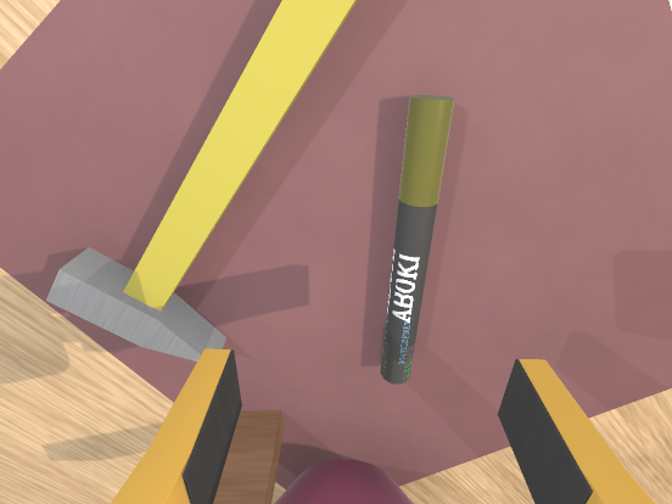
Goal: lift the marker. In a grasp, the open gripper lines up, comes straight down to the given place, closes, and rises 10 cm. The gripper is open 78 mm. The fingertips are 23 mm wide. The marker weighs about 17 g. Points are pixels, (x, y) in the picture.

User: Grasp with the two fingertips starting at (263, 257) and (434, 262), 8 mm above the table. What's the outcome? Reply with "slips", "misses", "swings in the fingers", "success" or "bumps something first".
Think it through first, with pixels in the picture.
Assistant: Way in: clear.
The fingers overlap it by 8 mm from their tips.
Width at the pads: 15 mm
Once gripped, the pads press on it head-on.
Weight: about 17 g
Center of mass: (410, 260), 1 mm horizontally from the middle of where it's gripped
The pads can hold that.
Answer: success
